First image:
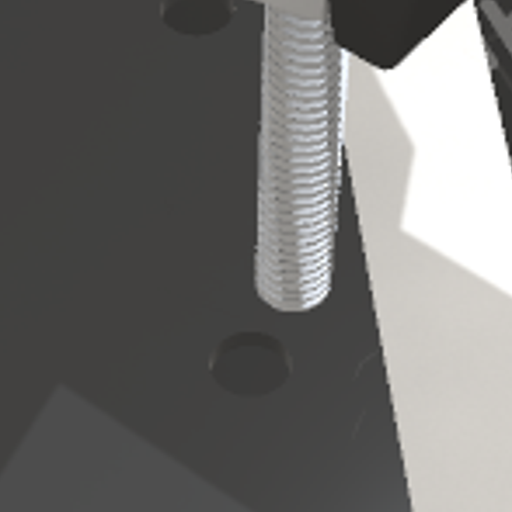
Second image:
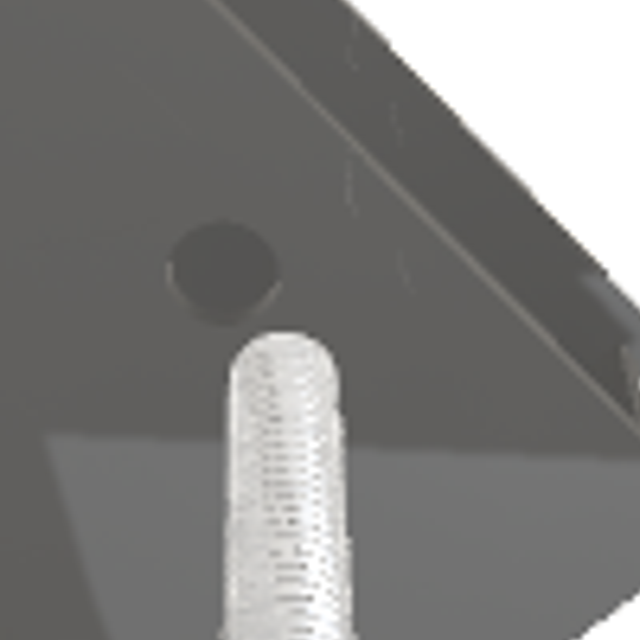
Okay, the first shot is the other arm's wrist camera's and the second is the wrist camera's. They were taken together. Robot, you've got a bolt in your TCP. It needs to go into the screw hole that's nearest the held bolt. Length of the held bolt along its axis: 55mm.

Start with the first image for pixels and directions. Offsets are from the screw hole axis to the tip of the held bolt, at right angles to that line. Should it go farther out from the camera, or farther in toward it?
Farther out from the camera, 3.1 mm.
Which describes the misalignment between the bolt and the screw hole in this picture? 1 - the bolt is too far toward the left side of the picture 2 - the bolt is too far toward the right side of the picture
2
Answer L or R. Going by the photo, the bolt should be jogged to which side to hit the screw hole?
L
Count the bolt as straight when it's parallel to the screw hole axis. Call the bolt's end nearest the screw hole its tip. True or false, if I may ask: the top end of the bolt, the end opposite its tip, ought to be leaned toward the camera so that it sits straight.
False
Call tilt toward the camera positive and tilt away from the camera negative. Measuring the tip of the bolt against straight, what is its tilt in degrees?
-3°
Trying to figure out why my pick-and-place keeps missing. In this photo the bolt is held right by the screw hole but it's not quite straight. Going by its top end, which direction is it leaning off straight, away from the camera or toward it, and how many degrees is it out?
Toward the camera, 3°
